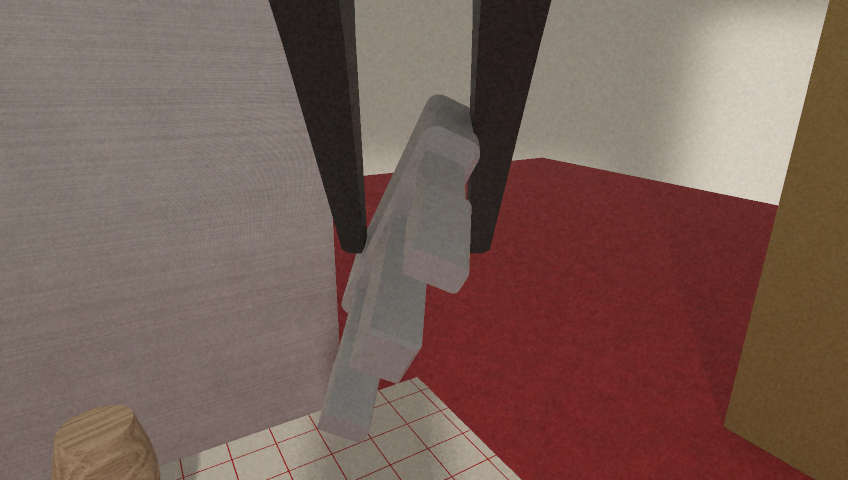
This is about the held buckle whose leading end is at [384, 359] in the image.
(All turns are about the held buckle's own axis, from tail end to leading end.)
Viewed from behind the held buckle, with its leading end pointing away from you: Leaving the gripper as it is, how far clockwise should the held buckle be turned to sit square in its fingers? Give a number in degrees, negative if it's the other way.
25
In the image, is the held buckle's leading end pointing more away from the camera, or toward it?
toward
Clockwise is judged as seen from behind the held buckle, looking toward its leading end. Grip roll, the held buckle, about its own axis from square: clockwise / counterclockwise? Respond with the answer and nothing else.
counterclockwise
